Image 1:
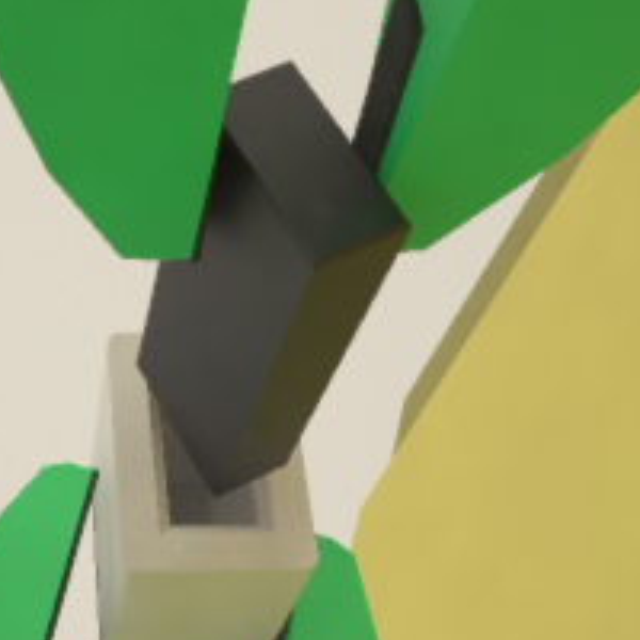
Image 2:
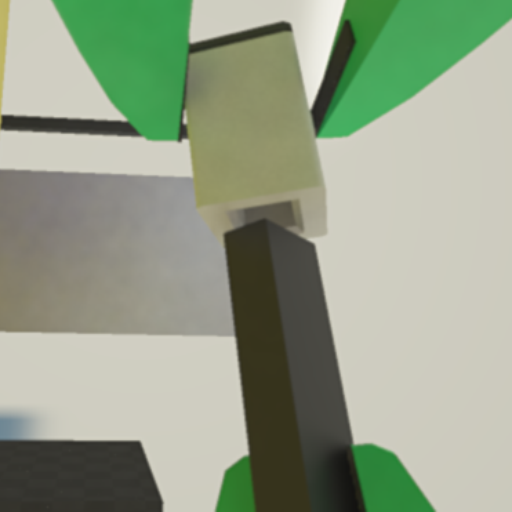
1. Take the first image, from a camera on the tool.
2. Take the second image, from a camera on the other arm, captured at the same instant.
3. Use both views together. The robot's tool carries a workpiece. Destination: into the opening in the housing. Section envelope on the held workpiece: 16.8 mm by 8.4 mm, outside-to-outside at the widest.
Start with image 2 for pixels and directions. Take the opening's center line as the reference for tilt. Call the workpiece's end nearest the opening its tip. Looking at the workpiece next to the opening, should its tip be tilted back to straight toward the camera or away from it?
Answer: Its tip should be tilted back toward the camera.
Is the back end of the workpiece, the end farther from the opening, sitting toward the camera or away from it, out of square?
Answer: Toward the camera
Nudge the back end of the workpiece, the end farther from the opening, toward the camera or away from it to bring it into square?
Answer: Away from it
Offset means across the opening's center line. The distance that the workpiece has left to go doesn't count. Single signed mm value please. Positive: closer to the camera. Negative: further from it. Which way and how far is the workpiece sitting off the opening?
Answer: -3
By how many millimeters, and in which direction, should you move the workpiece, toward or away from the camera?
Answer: 3 mm toward the camera
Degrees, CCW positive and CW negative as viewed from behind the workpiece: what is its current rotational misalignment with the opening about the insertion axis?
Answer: 25°
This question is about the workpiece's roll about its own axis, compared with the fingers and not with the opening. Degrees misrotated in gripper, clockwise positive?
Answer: -25°
